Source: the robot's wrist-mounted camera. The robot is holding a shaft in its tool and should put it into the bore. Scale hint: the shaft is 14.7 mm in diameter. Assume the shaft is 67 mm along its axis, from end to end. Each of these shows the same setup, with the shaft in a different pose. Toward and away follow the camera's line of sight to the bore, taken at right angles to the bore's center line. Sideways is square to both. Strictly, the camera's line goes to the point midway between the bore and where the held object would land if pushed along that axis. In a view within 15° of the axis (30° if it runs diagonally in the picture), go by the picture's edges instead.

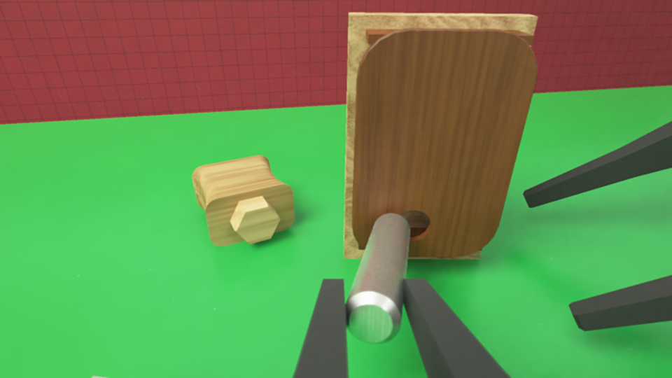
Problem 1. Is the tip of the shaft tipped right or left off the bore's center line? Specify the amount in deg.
8 degrees right
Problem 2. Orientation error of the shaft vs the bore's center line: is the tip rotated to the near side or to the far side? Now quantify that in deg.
17 degrees to the far side
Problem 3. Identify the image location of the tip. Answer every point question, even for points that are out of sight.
[392, 228]
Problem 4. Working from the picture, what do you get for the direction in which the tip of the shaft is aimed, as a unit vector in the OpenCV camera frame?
[0.21, -0.25, 0.94]

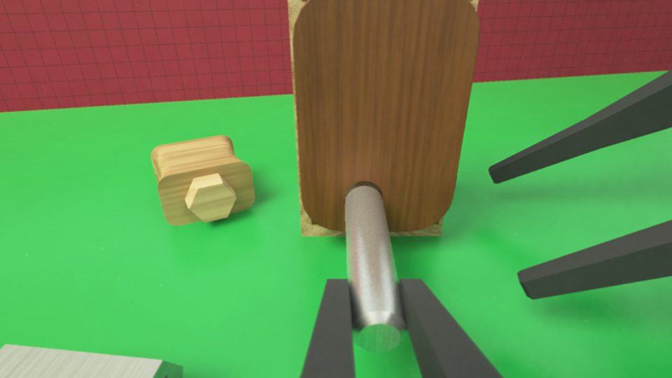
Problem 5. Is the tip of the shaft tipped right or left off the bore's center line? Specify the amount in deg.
0 degrees
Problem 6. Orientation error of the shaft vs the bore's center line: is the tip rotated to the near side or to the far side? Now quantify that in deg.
0 degrees
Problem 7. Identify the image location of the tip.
[363, 199]
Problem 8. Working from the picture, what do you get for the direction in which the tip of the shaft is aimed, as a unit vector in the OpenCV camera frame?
[0.00, -0.49, 0.87]

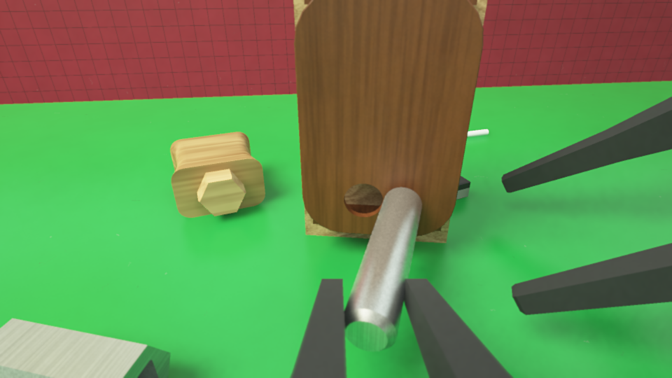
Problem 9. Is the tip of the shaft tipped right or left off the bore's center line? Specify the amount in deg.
10 degrees right
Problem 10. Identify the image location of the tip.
[403, 201]
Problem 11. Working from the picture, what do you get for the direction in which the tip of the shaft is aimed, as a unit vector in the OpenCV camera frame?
[0.28, -0.48, 0.83]

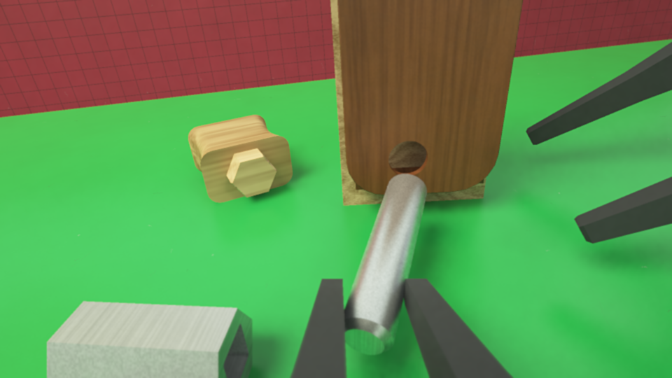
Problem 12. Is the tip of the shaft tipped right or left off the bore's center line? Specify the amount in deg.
20 degrees right
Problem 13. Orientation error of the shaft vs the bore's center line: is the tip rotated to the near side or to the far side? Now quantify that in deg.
2 degrees to the near side
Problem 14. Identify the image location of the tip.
[408, 186]
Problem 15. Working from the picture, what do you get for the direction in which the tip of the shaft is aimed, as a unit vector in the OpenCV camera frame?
[0.31, -0.60, 0.74]

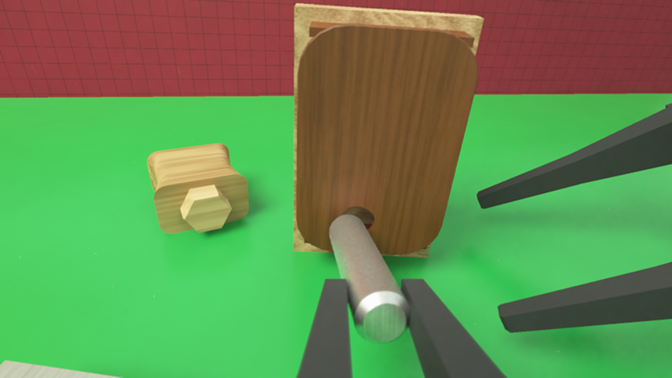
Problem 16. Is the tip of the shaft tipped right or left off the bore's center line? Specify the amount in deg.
8 degrees left
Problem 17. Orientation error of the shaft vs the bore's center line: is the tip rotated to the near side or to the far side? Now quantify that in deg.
17 degrees to the far side
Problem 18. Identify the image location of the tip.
[346, 230]
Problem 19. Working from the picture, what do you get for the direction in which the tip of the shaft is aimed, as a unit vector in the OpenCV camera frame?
[-0.11, -0.24, 0.97]

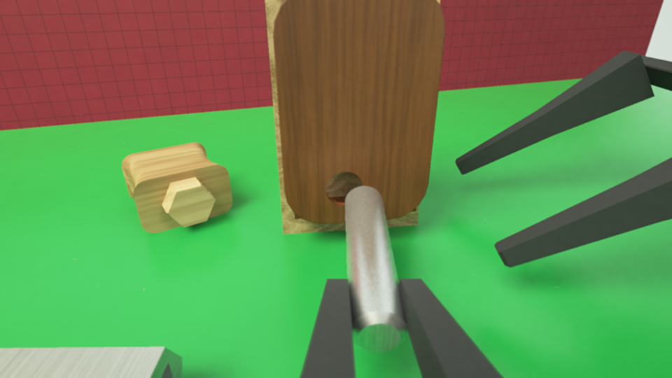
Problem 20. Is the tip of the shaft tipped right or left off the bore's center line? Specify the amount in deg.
7 degrees right
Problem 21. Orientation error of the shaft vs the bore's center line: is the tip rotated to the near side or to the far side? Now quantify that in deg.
1 degree to the near side
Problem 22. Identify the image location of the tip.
[363, 199]
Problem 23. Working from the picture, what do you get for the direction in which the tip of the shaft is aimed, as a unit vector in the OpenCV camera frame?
[0.00, -0.49, 0.87]

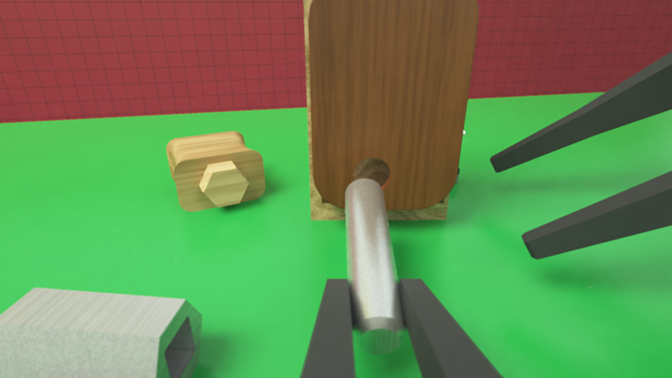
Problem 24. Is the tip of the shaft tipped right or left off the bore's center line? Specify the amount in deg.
2 degrees right
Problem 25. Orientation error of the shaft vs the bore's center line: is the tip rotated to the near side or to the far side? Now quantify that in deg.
9 degrees to the near side
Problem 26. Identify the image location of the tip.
[363, 191]
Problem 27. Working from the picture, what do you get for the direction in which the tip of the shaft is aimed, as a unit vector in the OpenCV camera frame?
[0.00, -0.56, 0.83]

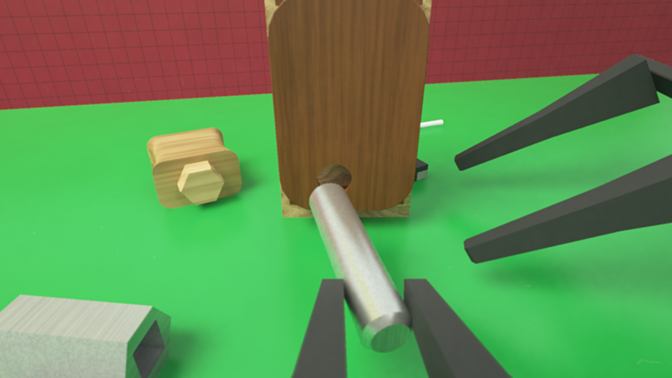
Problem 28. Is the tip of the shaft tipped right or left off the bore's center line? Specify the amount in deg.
15 degrees left
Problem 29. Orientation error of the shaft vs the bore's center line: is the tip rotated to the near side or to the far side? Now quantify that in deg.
3 degrees to the near side
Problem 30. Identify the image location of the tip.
[326, 196]
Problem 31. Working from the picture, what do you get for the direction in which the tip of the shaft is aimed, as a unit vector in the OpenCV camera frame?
[-0.26, -0.52, 0.82]
